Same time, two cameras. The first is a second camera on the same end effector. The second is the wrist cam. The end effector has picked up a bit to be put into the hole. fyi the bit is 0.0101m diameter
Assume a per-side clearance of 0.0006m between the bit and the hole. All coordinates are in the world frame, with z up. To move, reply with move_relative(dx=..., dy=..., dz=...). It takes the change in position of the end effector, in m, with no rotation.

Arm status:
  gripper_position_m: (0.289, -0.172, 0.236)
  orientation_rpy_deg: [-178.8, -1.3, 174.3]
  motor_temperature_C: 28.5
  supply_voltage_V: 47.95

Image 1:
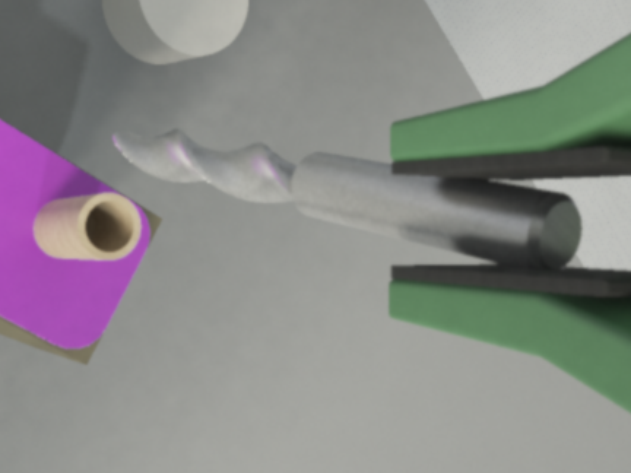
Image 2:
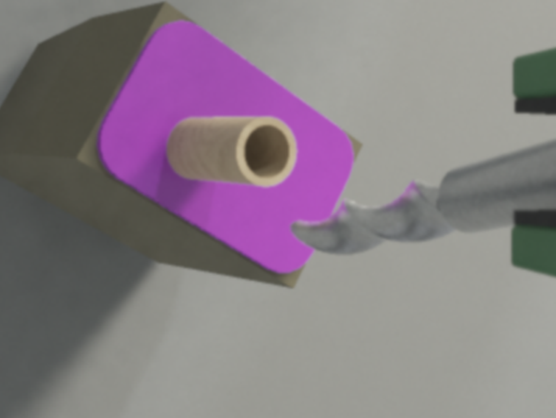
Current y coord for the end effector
-0.172 m
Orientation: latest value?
[-178.8, -1.3, 174.3]
